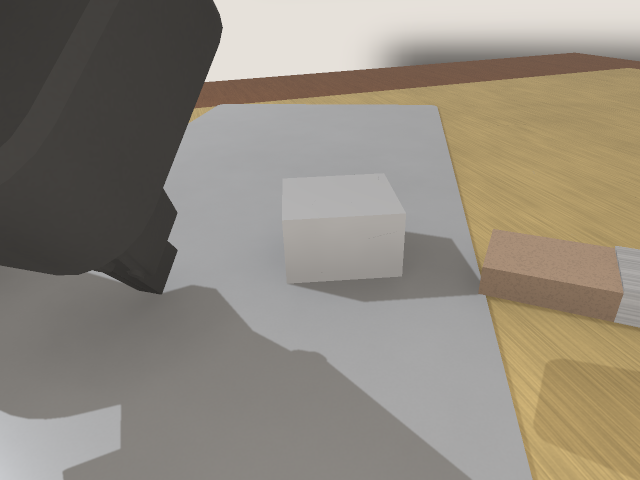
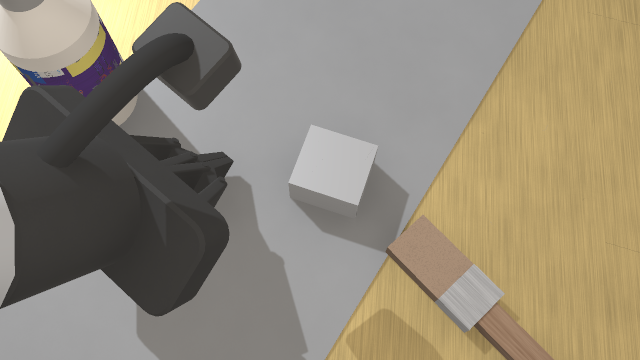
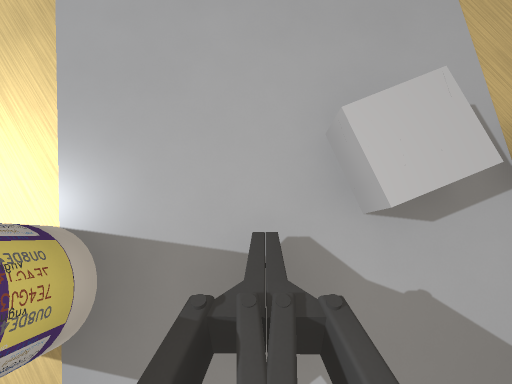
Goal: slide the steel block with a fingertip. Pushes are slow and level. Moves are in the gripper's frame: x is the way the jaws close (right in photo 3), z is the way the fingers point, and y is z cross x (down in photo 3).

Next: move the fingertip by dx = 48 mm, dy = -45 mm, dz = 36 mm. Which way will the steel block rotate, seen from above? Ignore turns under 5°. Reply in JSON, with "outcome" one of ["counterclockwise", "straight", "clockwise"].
{"outcome": "clockwise"}
